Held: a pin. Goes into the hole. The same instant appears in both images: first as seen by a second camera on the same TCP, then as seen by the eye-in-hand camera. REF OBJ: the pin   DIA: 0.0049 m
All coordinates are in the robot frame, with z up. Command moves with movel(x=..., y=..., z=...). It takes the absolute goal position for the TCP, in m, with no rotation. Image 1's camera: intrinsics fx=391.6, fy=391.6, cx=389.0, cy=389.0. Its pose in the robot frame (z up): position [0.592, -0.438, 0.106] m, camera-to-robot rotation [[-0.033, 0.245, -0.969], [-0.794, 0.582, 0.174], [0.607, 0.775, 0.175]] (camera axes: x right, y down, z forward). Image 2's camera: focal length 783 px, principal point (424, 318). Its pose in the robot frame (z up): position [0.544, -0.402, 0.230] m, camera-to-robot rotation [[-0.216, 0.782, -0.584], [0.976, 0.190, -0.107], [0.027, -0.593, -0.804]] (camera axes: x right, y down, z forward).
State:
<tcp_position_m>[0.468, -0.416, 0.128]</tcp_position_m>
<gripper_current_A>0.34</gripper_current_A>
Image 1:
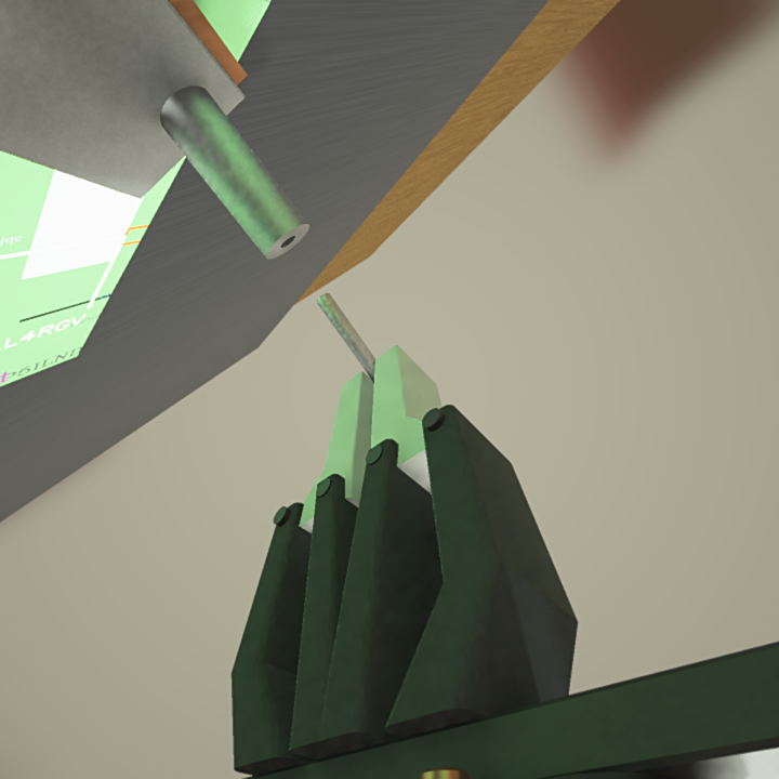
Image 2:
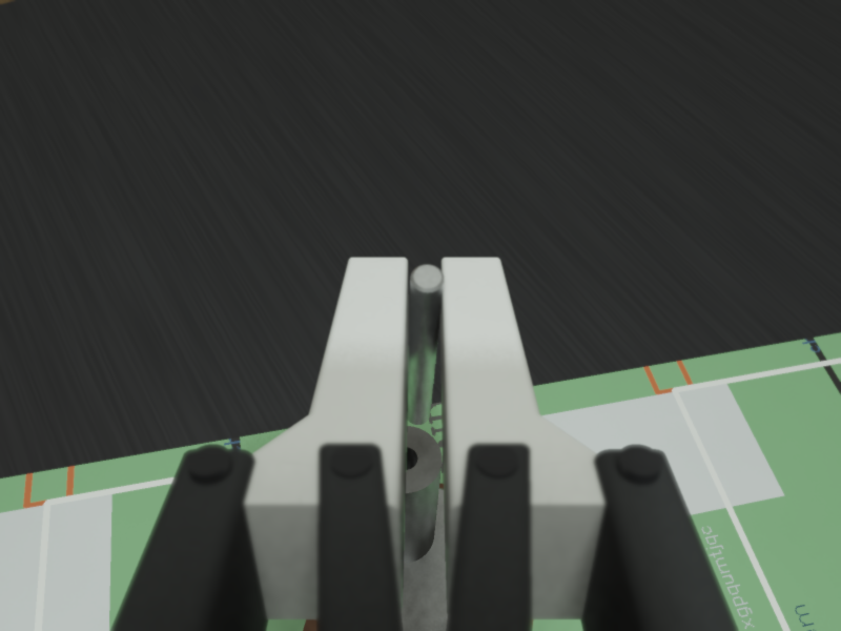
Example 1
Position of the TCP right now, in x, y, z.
[0.468, -0.416, 0.128]
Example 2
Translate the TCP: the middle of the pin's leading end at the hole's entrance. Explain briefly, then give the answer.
Now at [0.468, -0.416, 0.128]
Move by [0.001, -0.002, -0.019]
x: 0.468 + 0.001 = 0.469
y: -0.416 - 0.002 = -0.418
z: 0.128 - 0.019 = 0.109
So: movel(x=0.469, y=-0.418, z=0.109)
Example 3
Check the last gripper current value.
0.34 A
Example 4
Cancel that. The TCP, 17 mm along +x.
movel(x=0.485, y=-0.416, z=0.128)
